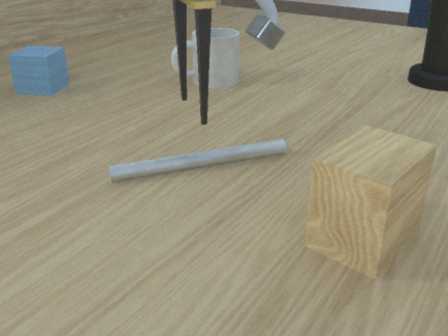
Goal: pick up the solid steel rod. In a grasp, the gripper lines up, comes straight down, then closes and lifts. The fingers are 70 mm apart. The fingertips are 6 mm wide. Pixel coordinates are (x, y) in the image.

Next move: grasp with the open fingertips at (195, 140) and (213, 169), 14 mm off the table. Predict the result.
It slips out of the fingers as they lift.
